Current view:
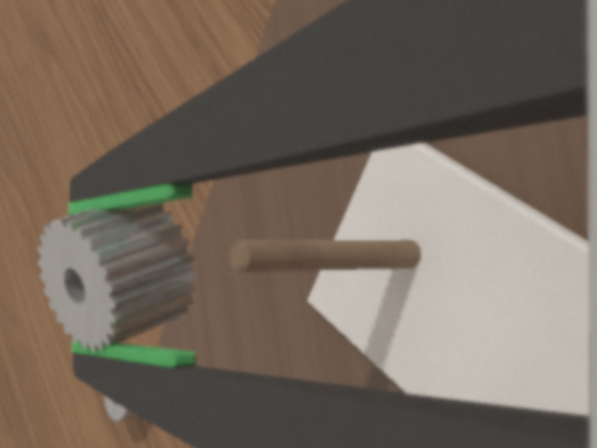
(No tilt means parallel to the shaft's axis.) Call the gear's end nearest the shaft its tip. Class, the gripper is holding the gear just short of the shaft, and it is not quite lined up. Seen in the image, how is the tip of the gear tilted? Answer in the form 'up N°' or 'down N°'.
up 16°

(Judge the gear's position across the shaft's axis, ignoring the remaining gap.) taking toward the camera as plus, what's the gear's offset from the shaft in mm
-3 mm

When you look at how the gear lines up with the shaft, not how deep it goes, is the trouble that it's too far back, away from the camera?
Yes

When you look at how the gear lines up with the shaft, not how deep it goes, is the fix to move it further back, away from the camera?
No

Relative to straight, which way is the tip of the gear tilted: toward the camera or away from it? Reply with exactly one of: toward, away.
away

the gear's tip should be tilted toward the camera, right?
yes
